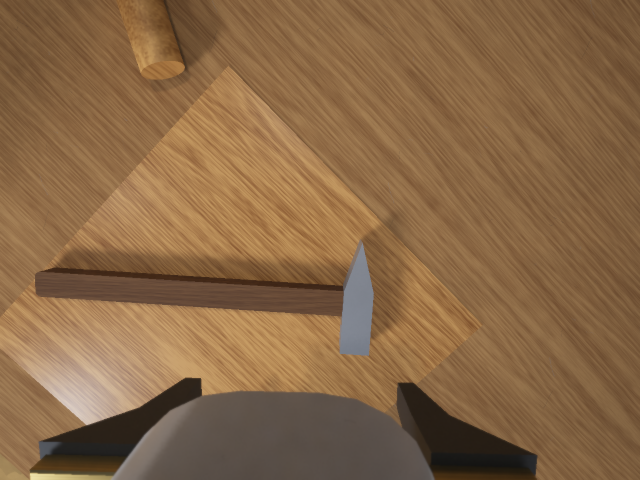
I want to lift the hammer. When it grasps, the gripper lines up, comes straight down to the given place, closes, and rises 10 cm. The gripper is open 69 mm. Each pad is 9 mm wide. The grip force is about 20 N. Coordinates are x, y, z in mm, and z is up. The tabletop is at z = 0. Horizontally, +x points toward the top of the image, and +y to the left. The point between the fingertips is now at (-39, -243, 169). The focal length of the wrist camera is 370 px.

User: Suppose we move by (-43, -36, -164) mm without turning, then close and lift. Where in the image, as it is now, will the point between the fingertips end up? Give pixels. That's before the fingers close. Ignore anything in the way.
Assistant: (360, 333)

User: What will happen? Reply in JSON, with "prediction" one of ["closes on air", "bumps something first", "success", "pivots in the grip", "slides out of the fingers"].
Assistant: {"prediction": "success"}

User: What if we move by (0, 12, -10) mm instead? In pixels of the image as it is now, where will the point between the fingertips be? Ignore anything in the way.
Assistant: (268, 377)

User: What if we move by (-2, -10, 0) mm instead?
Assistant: (328, 398)

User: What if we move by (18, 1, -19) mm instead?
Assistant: (299, 324)

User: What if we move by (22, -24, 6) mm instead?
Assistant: (370, 338)

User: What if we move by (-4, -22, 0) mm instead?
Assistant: (362, 402)

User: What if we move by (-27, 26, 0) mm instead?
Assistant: (229, 461)

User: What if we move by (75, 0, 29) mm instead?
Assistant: (286, 172)

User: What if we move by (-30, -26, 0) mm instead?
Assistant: (372, 469)
